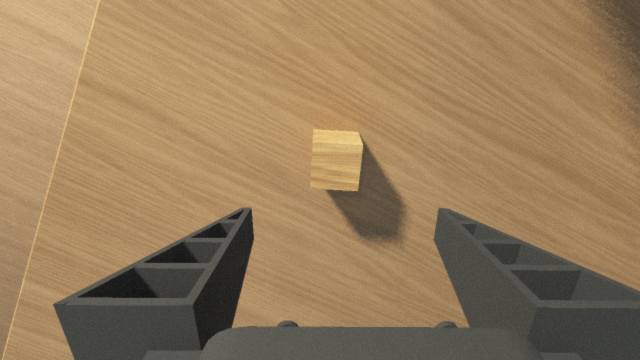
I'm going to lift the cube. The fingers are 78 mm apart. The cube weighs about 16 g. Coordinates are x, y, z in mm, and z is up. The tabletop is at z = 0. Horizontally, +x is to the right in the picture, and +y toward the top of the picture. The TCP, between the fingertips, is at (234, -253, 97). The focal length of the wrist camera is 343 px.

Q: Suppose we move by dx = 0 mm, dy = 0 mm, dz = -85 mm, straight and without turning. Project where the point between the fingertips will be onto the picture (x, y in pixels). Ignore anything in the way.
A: (336, 157)

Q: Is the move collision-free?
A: Yes

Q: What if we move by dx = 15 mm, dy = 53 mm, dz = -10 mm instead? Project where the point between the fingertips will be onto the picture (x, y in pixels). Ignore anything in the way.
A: (384, 93)

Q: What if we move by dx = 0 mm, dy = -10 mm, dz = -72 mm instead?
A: (337, 180)
